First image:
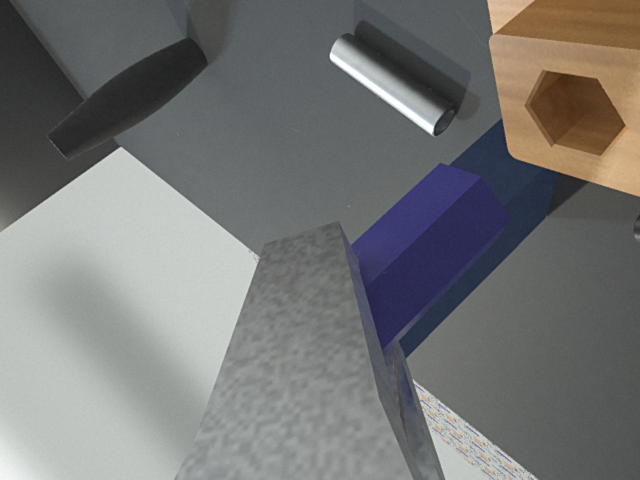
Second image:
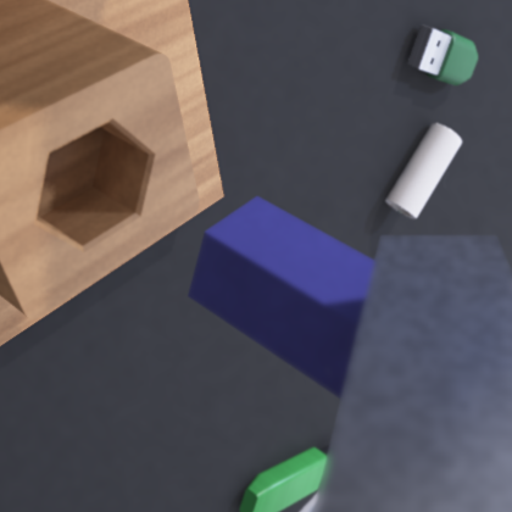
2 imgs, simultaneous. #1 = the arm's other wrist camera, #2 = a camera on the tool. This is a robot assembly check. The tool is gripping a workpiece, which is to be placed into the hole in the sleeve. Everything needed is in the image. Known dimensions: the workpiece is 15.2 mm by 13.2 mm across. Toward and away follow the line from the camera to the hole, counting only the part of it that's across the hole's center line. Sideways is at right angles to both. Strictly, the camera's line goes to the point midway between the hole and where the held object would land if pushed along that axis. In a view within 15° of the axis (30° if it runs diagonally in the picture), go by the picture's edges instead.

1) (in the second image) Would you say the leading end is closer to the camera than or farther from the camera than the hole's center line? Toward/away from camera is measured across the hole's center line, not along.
Farther
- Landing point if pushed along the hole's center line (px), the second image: [109, 179]
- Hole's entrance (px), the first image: [572, 116]
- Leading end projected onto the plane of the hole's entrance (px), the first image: [562, 114]
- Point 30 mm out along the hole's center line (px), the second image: [272, 294]
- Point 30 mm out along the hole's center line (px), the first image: [448, 233]
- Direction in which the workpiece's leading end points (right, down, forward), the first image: [0.72, -0.64, 0.27]
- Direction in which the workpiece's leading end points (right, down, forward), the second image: [-0.79, -0.42, 0.44]
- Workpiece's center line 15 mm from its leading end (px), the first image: [402, 267]
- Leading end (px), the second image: [240, 258]
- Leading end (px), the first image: [468, 202]
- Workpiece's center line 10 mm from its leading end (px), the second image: [304, 297]
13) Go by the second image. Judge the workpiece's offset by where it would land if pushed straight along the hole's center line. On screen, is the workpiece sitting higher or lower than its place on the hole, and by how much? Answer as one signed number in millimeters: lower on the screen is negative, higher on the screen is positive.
+1.5 mm
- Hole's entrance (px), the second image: [98, 187]
